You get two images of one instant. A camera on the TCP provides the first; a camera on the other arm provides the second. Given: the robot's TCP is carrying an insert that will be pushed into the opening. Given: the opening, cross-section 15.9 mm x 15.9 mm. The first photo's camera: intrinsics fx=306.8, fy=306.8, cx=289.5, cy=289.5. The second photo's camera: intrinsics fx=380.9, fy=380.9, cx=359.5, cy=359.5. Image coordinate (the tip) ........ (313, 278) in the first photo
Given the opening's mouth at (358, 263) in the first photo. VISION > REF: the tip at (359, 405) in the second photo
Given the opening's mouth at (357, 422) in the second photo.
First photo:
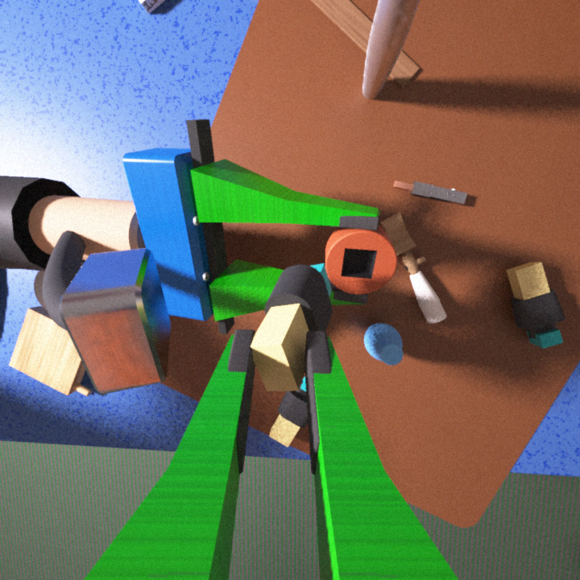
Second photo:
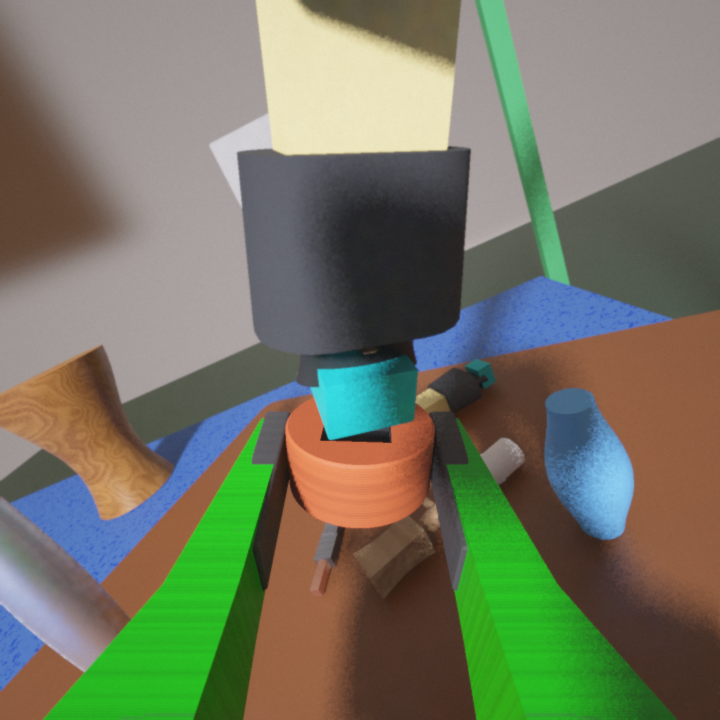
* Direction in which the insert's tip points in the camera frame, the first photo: [0.27, -0.49, 0.83]
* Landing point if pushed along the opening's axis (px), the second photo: (358, 484)
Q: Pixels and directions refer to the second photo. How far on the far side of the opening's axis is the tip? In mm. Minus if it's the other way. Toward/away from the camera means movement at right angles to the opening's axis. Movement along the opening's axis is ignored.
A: -22
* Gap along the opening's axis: 17 mm
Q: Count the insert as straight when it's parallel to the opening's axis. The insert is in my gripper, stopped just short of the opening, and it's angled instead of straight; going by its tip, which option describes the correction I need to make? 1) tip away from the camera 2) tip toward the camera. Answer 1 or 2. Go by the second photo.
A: 2
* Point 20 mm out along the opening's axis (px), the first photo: (362, 283)
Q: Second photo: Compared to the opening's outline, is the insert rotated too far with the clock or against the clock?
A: against
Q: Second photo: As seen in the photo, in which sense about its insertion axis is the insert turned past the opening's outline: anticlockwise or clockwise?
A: anticlockwise
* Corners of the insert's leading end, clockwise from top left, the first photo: (296, 268), (323, 263), (331, 288), (304, 292)
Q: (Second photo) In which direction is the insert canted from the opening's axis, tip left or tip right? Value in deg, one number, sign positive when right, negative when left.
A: 1
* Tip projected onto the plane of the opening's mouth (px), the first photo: (315, 262)
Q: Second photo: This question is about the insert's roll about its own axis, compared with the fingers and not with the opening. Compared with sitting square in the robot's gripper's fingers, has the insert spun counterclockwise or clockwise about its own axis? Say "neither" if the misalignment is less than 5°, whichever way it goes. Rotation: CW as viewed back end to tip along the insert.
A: Counterclockwise
